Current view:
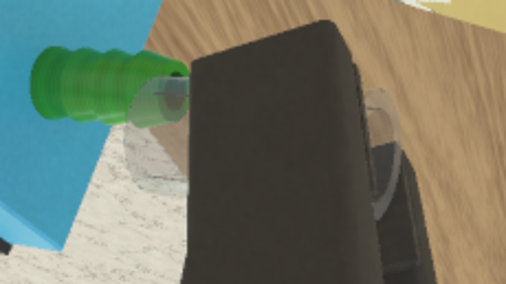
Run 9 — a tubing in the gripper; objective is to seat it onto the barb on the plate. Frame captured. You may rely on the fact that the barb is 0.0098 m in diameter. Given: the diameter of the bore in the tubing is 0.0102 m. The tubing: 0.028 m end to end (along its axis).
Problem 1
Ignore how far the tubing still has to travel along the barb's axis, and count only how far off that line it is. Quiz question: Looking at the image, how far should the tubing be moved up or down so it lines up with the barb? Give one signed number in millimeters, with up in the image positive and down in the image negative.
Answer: +5.4 mm
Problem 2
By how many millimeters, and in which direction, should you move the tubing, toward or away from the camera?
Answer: 3.3 mm away from the camera
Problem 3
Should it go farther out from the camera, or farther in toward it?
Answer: Farther out from the camera, 3.3 mm.
